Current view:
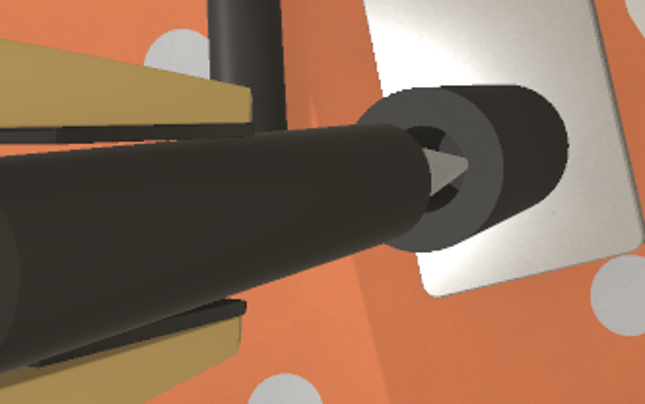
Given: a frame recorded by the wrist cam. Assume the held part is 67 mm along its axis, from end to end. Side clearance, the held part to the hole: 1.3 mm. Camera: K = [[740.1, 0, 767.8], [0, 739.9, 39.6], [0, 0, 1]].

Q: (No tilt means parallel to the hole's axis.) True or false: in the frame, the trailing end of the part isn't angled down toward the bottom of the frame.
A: True
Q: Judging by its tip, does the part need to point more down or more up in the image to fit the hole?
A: up
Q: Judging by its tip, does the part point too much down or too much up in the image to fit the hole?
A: down
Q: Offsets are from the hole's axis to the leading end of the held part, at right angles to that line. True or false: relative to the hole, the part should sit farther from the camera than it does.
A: True
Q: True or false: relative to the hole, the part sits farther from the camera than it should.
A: False
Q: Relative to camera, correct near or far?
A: Far
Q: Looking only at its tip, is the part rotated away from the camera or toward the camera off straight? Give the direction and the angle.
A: Toward the camera, 6°
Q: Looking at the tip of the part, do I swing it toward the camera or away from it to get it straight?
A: Away
